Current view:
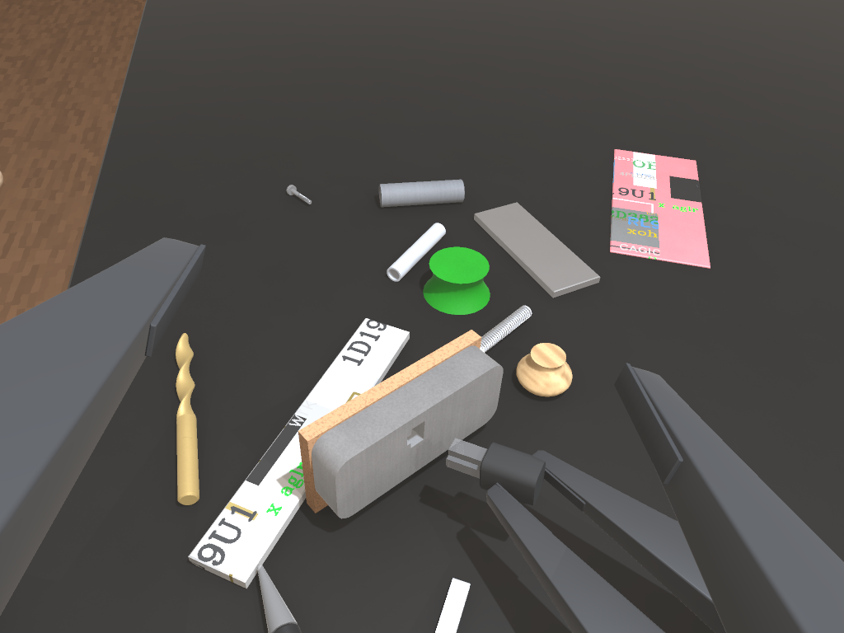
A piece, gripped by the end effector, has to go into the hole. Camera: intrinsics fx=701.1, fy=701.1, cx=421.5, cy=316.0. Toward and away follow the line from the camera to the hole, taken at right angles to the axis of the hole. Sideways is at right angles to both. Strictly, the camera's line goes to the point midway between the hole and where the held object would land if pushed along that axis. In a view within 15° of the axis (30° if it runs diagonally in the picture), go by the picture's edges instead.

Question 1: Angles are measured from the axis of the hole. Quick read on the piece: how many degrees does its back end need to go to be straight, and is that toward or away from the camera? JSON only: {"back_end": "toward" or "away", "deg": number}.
{"back_end": "toward", "deg": 7}

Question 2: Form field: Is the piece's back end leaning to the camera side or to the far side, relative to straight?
The back end leans 7° to the far side.

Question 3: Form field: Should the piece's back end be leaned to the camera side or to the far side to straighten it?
The back end should be leaned 7° to the camera side.

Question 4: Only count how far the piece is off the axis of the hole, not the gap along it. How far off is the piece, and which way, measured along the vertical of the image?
4 mm toward the top

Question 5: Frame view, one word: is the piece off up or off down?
up

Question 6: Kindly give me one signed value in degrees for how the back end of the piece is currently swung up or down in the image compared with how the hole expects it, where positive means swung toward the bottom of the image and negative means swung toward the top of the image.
-23°
